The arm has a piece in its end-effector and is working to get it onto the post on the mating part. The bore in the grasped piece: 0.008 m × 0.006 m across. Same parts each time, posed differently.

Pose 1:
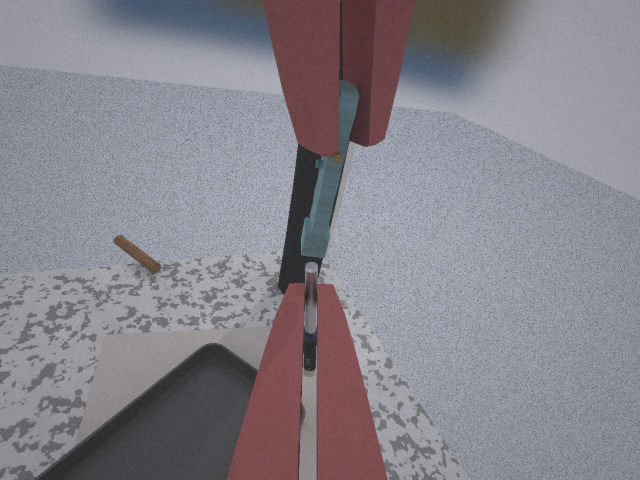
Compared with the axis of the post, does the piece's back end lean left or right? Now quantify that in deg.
right, 9°
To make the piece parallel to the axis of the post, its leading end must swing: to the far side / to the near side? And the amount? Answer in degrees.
near side, 4°
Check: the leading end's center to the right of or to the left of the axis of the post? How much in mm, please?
right, 0.3 mm
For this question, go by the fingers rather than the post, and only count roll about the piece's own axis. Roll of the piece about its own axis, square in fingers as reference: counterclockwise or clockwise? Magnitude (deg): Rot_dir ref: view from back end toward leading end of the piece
clockwise, 30°
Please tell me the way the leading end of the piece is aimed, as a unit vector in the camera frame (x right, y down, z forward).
[-0.17, 0.78, 0.60]

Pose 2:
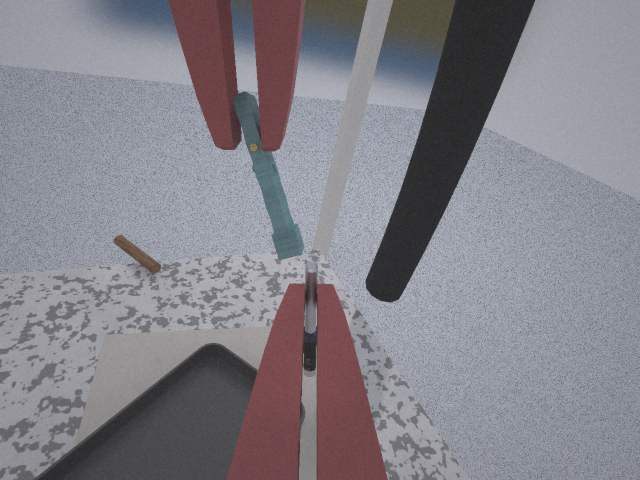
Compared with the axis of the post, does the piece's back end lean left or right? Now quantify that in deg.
left, 16°
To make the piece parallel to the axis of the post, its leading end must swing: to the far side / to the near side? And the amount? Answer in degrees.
far side, 21°
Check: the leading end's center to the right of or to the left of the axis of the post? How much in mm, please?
left, 8.2 mm
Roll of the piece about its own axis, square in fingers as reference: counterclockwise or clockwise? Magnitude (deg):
clockwise, 2°
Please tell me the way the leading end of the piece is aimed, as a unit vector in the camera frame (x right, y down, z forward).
[0.27, 0.94, 0.21]

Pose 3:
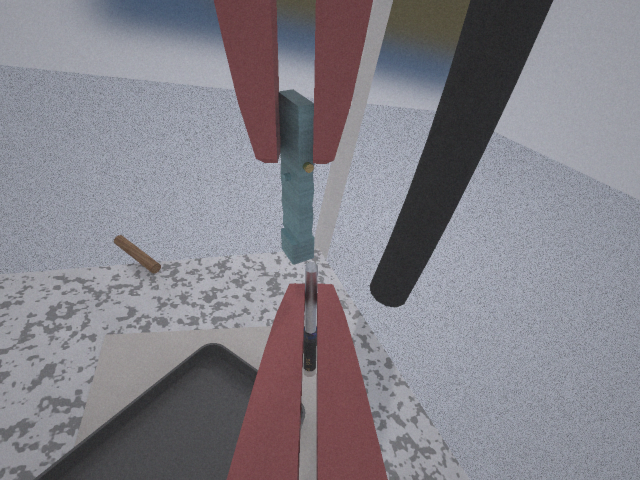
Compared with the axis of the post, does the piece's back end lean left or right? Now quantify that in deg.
0°
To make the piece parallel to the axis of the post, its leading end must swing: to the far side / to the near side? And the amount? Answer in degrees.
near side, 7°
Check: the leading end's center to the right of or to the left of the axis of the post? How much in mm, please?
left, 6.0 mm
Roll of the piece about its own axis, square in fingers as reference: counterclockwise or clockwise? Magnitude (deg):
counterclockwise, 29°
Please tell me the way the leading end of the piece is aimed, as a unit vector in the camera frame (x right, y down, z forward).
[-0.02, 0.76, 0.64]

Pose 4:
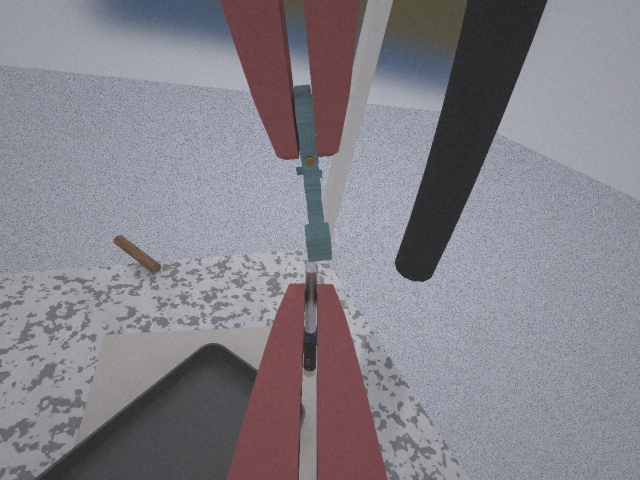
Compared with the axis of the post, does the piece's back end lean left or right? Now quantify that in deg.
left, 6°
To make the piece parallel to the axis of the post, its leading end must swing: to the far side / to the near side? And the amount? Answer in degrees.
near side, 3°
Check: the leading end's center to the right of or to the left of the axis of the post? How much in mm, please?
right, 3.2 mm
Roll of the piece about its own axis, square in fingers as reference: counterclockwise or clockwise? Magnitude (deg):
counterclockwise, 3°
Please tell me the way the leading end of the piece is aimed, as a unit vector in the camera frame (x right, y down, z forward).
[0.09, 0.80, 0.59]

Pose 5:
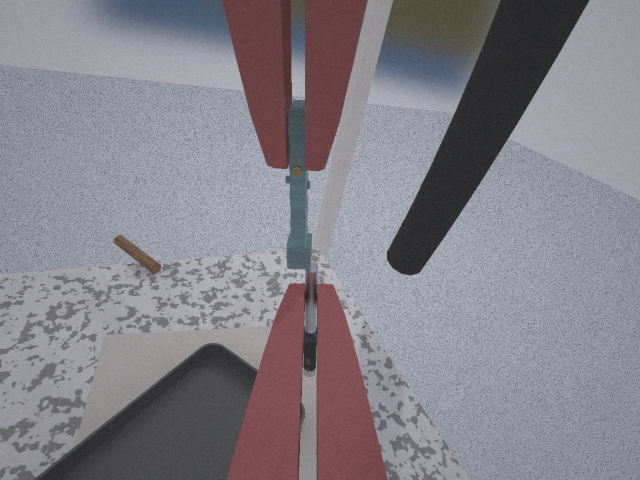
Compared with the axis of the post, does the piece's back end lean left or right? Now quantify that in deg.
0°
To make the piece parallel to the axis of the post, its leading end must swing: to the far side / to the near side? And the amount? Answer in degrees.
0°
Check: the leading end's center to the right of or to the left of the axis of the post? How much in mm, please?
left, 5.1 mm
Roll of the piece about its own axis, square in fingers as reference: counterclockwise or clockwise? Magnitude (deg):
counterclockwise, 3°
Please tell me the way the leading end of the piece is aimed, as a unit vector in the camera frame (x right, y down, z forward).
[-0.02, 0.84, 0.55]

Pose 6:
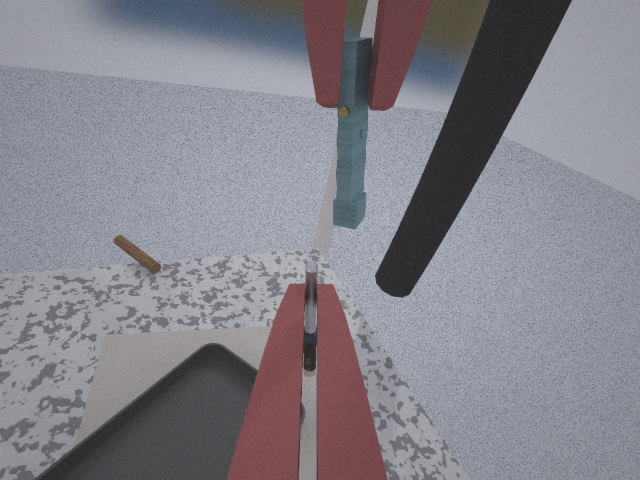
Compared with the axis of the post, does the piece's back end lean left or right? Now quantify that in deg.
left, 2°
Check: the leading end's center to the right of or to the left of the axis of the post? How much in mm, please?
right, 14.7 mm
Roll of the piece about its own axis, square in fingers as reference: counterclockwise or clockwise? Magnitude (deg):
clockwise, 25°
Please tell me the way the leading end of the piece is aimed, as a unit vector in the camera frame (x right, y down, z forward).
[0.02, 0.84, 0.55]

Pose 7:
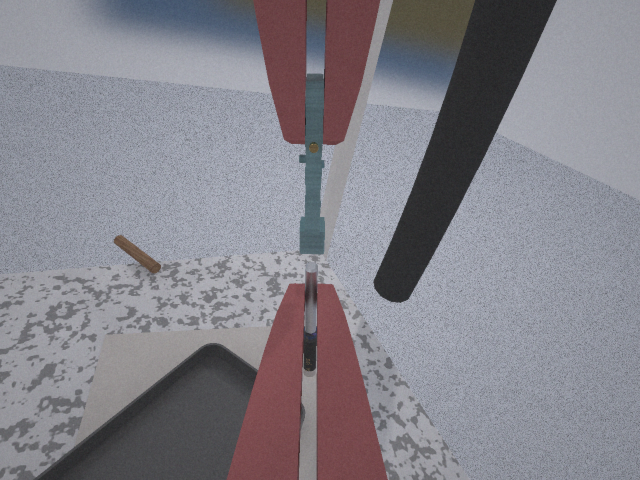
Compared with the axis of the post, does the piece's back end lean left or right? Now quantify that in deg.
0°
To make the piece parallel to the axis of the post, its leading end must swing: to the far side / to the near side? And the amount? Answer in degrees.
0°
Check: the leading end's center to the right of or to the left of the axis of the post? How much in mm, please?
0.0 mm
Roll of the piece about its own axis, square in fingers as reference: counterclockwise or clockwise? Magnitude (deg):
0°
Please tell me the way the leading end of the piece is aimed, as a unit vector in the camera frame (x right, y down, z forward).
[-0.02, 0.84, 0.55]

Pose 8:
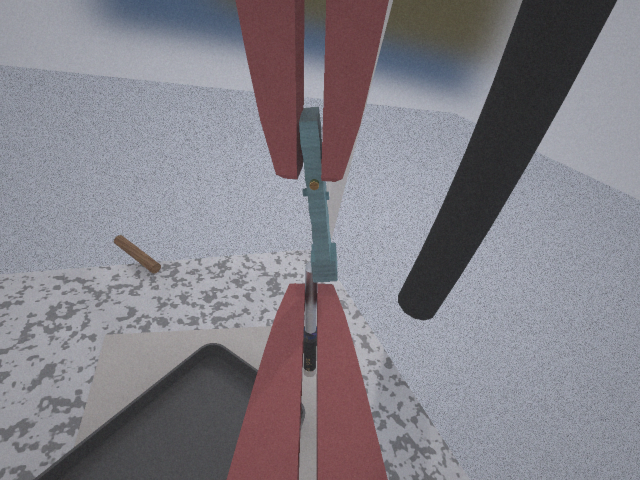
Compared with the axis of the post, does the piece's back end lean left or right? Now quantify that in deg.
left, 7°
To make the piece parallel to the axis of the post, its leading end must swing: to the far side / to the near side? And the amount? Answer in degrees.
near side, 3°
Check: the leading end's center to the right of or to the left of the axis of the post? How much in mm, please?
right, 6.0 mm
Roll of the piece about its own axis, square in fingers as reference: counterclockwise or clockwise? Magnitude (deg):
counterclockwise, 5°
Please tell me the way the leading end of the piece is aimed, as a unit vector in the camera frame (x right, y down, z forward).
[0.10, 0.81, 0.58]
